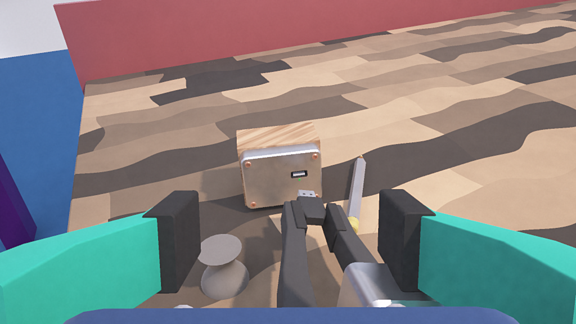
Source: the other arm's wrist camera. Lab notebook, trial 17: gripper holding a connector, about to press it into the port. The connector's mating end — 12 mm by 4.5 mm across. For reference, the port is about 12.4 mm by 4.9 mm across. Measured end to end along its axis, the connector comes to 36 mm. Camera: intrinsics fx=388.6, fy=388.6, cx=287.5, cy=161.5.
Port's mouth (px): [299, 174]
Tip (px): [305, 192]
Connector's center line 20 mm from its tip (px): [310, 207]
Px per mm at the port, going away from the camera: 1.0
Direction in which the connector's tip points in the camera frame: [-0.13, -0.47, 0.87]
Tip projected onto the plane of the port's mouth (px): [300, 174]

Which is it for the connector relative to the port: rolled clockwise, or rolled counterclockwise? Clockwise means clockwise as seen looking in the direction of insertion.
Clockwise

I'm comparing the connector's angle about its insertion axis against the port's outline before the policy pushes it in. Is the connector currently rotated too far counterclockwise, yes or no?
No.

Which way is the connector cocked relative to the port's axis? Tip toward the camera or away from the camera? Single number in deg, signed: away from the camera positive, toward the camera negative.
1

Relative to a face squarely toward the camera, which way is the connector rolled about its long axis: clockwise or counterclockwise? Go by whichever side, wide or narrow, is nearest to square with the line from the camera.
Clockwise
